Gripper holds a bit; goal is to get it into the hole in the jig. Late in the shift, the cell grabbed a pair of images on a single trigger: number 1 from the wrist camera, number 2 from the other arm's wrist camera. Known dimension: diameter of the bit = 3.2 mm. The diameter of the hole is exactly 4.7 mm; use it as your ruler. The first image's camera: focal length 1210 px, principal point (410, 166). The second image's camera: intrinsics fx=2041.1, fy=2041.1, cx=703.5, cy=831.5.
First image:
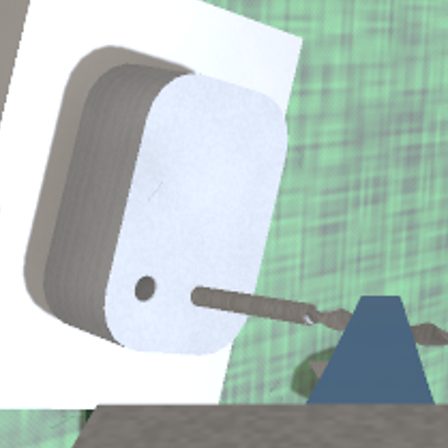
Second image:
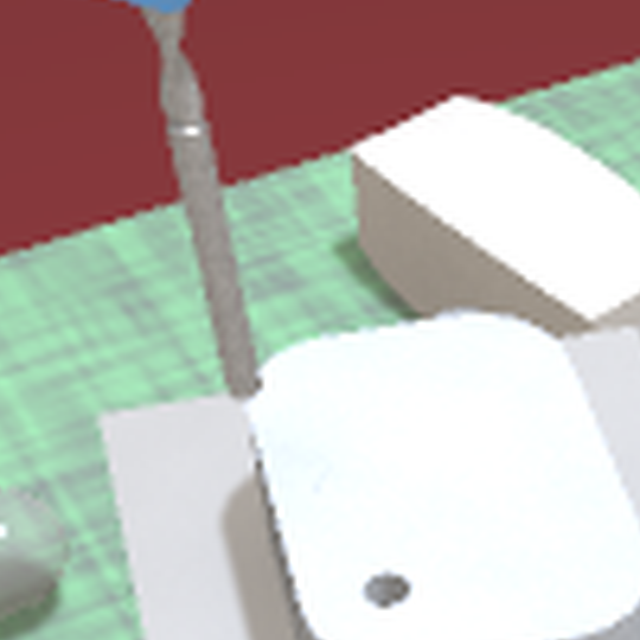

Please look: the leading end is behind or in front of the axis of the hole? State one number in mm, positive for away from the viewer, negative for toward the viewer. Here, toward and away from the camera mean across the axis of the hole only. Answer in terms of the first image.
-10.7
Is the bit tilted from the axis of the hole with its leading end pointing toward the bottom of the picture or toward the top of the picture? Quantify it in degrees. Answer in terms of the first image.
down, 6 deg
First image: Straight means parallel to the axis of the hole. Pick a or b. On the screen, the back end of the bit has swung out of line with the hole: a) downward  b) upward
b
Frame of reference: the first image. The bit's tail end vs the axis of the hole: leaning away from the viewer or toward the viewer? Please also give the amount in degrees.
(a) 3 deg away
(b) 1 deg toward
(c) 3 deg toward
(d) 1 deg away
c
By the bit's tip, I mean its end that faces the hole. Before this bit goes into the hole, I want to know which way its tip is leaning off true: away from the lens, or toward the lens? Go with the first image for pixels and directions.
Away from the lens
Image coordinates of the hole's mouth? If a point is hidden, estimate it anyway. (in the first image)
(145, 288)
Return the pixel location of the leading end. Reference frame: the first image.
(197, 295)
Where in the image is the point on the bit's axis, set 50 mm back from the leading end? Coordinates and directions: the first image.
(437, 335)
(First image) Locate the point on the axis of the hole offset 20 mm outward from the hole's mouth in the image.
(219, 313)
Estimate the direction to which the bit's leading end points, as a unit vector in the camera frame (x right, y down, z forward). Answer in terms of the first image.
[-0.76, -0.04, 0.65]
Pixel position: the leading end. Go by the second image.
(245, 391)
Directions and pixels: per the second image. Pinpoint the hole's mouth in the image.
(386, 588)
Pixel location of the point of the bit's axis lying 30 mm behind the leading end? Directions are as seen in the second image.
(175, 76)
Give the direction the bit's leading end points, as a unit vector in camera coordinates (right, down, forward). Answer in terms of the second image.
[0.02, 0.68, 0.73]
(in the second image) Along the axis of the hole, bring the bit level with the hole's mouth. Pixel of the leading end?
(278, 585)
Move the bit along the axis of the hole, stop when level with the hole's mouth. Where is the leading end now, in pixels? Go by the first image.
(104, 265)
